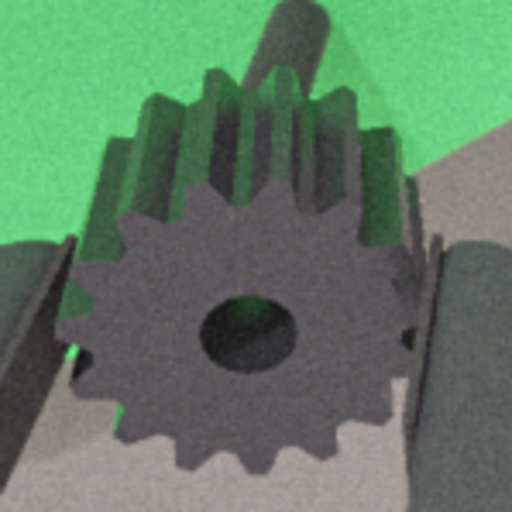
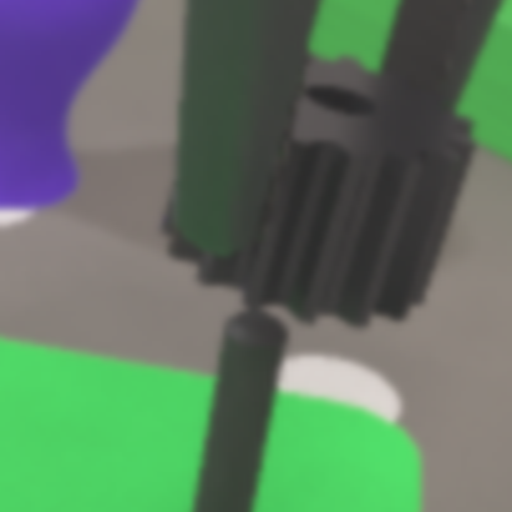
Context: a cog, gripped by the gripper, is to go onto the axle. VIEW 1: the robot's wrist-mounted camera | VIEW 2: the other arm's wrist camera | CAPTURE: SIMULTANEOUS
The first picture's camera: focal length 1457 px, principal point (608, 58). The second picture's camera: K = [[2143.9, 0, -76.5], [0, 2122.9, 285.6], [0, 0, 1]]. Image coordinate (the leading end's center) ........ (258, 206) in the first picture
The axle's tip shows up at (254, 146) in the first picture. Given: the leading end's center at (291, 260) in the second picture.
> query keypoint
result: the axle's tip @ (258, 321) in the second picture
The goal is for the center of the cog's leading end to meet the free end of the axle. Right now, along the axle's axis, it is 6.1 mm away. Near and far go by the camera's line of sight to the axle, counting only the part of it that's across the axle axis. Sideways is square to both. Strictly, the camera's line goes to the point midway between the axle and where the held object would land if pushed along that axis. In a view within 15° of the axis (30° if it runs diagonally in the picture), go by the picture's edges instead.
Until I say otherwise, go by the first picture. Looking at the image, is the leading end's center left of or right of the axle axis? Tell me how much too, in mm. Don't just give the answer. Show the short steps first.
Leading end at (258, 206), axle at (254, 146)
Gap along the axis ≈ 6.1 mm
Pushed straight on, it lands at (272, 162)
Its miss has a component of 22.4 px right
Scale that way ≈ 14.22 px/mm
Offset = 22.4 / 14.22 = 1.6 mm
Final answer: Right, 1.6 mm
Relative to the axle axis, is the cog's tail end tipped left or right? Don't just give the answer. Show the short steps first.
Leading end at (258, 206)
10 mm back along its center line: (252, 292)
If it were straight, that would be at (230, 289)
The difference has a component of 21.7 px right
At about 16.4 px/mm, that's 21.7 / 16.4 = 1.3 mm
Its tail end leans asin(1.3 / 10) = 7° that way, so its leading end points left
Final answer: Right
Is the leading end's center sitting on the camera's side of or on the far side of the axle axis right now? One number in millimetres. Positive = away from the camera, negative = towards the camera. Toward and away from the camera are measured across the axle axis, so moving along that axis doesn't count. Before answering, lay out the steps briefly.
The first picture: leading end at (258, 206), axle at (254, 146)
The second picture: leading end at (291, 260), axle at (258, 321)
Let g be the gap along the axis, d the offset away from the first picture's camera, and s the offset to the right in the first picture
s ≈ 1.6 mm
In the first picture it looks 3.8 mm out along the axis: 0.5 g + 0.86 d - 0.01 s = 3.8
In the second picture it looks 5.4 mm out along the axis: 0.85 g - 0.41 d + 0.33 s = 5.4
Solving: g = 6.1 mm, d = 0.9 mm
Final answer: +0.9
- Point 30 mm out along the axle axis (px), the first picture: (155, 416)
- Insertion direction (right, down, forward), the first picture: [-0.04, -0.42, 0.91]
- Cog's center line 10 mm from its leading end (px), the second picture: (325, 150)
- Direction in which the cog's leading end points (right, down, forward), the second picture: [-0.18, 0.87, 0.46]
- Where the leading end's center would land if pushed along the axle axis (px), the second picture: (279, 323)
